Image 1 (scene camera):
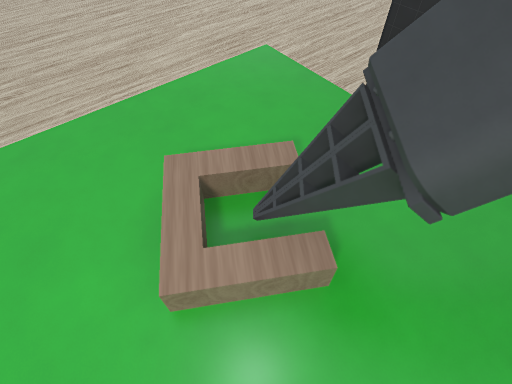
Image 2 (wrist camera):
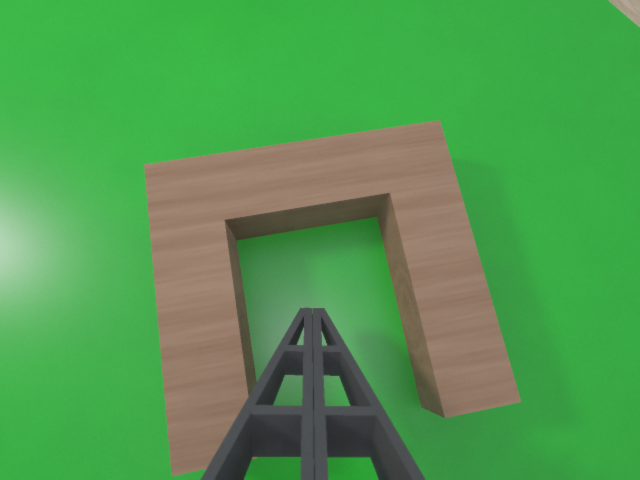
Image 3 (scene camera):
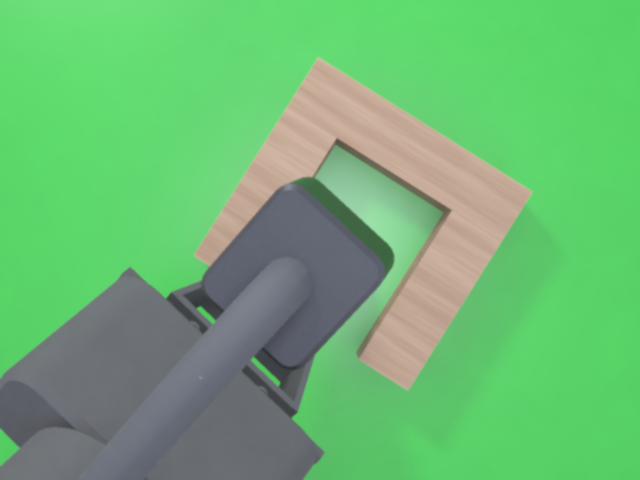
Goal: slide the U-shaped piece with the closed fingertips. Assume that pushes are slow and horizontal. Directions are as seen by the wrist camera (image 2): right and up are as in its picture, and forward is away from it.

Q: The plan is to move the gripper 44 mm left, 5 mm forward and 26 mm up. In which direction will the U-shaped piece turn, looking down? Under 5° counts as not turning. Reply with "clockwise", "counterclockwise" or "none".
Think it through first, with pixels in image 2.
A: The push goes from [312, 312] to [194, 241].
In image 2, it goes mostly left.
The center of mass is at [316, 260].
The push's line passes below the center of mass.
Pushing left, below the center of mass, turns it clockwise.
Answer: clockwise

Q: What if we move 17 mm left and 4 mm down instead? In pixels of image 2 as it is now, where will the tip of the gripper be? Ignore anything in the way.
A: [266, 323]

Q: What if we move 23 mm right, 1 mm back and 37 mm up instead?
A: [375, 210]

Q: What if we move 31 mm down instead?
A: [312, 399]
